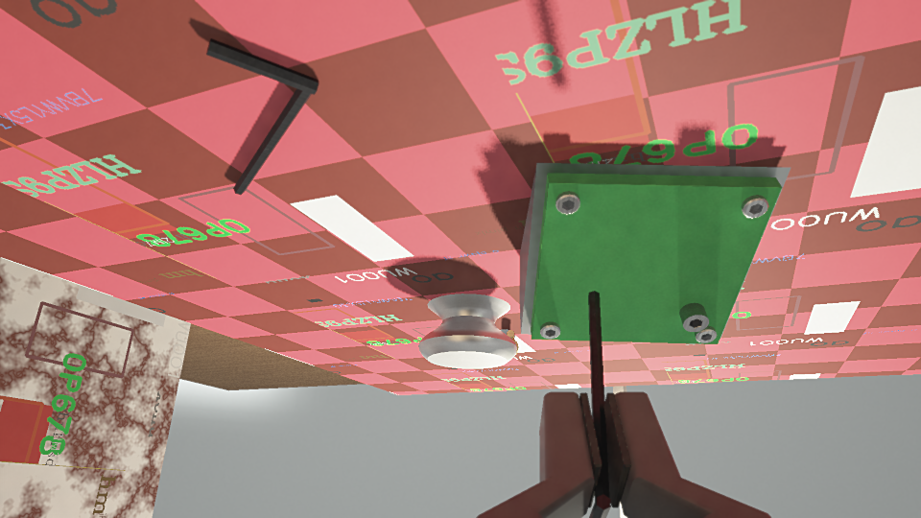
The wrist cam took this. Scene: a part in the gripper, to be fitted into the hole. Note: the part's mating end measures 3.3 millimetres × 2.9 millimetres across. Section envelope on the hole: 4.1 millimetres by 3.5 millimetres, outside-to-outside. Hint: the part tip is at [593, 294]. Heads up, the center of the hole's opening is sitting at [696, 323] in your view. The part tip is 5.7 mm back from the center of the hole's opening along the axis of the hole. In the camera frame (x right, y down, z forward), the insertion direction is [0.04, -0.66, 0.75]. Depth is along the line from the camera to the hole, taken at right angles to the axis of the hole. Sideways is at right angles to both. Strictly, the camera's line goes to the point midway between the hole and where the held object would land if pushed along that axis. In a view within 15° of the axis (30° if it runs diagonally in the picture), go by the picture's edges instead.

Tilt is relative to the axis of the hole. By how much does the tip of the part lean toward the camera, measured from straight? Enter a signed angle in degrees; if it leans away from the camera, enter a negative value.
3.7°
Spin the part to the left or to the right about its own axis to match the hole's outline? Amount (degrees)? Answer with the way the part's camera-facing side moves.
Can't tell exactly from this view: probably between 9.0 degrees left and 23.0 degrees right. I'd look again from closer, or from another side.
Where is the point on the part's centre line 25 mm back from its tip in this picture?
[596, 371]
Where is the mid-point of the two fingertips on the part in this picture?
[592, 414]
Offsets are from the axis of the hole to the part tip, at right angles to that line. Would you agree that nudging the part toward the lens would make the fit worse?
Yes
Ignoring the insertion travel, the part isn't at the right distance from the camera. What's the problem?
It's too close to the camera.
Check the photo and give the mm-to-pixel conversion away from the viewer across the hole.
2.2
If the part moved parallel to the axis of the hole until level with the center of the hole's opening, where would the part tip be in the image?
[591, 279]
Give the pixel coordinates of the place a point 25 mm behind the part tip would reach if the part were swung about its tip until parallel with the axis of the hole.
[606, 365]
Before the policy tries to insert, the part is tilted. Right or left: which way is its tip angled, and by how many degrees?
Right, 6.3 degrees
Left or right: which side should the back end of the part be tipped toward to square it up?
Right
